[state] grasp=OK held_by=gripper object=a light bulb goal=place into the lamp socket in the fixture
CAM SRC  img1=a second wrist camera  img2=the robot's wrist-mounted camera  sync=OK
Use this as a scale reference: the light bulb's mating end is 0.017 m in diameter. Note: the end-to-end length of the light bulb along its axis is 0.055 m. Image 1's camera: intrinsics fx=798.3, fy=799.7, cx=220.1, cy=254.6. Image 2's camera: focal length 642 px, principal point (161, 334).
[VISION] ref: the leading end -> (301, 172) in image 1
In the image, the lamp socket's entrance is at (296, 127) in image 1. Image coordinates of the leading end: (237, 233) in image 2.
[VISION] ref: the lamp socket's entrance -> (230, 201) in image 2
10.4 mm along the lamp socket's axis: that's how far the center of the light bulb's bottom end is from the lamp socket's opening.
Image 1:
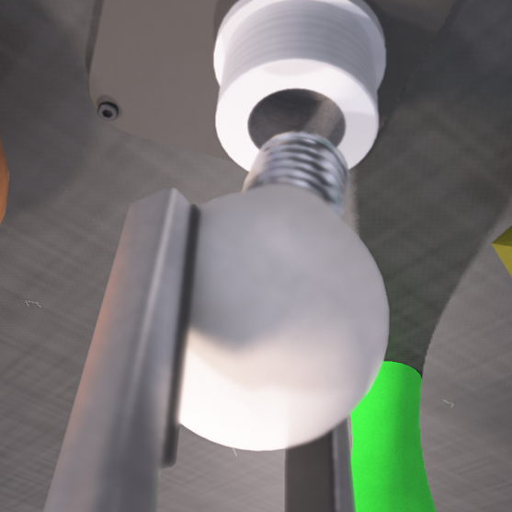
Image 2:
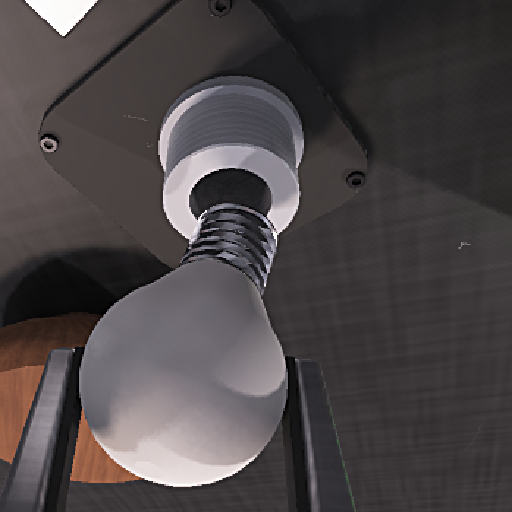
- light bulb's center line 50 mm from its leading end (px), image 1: (239, 386)
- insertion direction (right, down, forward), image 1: [0.09, -0.77, 0.64]
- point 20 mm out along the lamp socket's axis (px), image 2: (230, 269)
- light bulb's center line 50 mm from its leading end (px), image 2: (158, 444)
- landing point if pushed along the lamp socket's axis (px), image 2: (237, 200)
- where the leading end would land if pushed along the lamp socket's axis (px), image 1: (302, 132)

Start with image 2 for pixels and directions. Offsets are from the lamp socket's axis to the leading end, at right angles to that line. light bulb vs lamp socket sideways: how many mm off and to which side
1.5 mm, right

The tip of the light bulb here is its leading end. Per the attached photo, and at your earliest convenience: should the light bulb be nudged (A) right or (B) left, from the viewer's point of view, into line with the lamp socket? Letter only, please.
B

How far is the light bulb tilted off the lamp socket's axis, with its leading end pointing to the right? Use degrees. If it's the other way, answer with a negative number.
14

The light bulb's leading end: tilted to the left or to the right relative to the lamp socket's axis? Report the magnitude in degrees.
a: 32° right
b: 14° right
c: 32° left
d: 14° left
b

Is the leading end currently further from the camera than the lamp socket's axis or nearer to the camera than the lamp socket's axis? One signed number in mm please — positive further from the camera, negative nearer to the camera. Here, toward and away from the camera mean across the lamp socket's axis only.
-0.4

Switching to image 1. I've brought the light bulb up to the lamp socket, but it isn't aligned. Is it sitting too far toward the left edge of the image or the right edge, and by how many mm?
The right edge, 1.2 mm

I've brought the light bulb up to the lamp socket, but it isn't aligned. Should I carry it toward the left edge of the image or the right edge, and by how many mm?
The left edge, 1.2 mm
